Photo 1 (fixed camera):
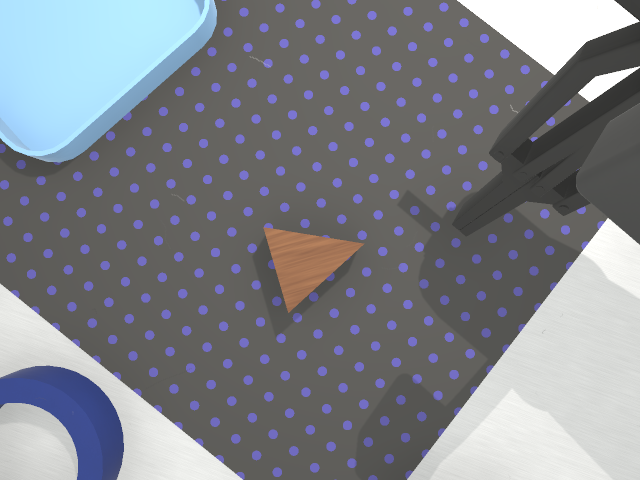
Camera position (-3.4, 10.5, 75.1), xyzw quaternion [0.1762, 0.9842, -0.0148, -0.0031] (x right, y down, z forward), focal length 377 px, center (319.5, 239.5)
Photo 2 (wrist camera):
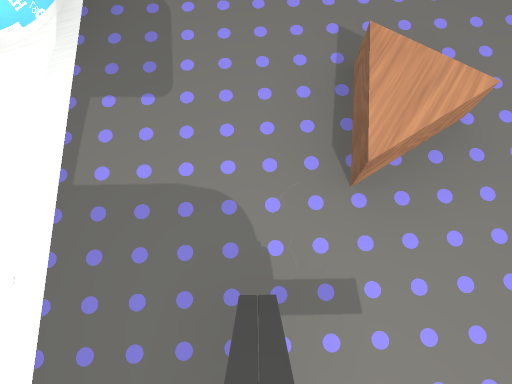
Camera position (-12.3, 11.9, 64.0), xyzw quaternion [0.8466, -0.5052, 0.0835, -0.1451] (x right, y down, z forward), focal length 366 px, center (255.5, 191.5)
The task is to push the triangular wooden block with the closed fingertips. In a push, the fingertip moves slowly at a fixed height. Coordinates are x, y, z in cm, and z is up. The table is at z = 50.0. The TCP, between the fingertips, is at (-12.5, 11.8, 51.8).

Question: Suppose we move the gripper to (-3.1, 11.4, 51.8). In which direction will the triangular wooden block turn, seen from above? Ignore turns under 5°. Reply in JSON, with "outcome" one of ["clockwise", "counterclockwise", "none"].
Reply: {"outcome": "counterclockwise"}
